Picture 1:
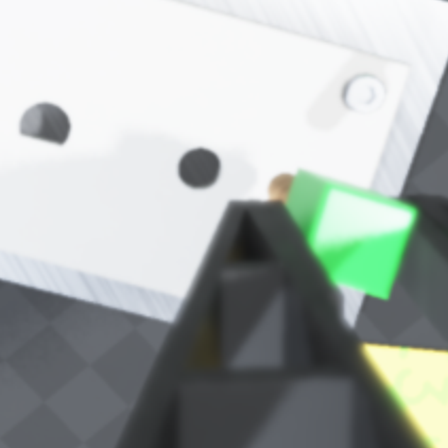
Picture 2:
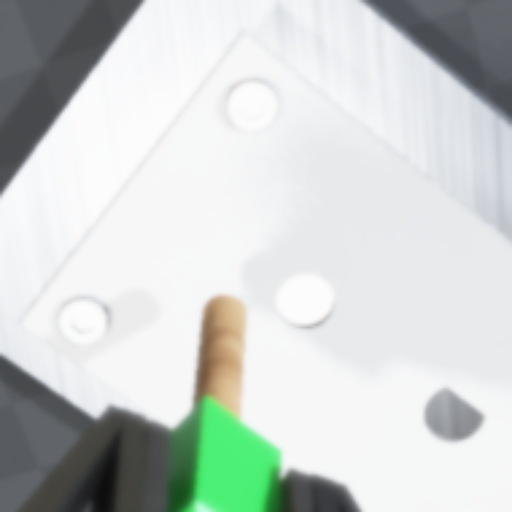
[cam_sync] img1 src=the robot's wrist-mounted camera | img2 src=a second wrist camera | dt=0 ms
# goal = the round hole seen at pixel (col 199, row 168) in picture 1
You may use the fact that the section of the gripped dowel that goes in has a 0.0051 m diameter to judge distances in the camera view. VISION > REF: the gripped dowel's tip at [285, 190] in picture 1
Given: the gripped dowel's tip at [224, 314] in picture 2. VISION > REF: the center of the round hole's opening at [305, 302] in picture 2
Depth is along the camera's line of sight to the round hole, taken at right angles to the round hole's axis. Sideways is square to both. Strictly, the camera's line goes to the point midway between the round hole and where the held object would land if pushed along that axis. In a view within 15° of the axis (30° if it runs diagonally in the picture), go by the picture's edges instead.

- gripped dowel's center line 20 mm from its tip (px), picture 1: [315, 211]
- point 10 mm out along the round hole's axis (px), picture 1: [208, 190]
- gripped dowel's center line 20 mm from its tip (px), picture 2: [215, 421]
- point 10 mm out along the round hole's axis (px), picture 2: [311, 334]
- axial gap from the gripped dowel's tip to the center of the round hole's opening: 12 mm
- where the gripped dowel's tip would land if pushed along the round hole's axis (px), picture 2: [222, 275]
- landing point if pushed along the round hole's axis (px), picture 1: [269, 164]
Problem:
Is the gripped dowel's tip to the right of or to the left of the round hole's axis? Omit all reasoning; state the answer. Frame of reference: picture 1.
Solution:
right
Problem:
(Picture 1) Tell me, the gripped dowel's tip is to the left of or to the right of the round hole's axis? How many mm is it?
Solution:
9 mm right
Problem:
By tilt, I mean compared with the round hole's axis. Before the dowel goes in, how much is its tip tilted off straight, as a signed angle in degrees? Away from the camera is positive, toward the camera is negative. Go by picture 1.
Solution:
+10.1°
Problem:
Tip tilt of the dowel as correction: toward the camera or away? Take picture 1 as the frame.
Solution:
As correction, the tip should be tilted 10.1° toward the camera.
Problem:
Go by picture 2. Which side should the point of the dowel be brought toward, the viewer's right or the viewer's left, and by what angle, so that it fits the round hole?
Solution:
The viewer's left, 4.8°
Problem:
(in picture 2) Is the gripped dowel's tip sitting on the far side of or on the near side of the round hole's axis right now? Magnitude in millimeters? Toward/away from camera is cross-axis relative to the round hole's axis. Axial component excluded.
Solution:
4 mm to the near side
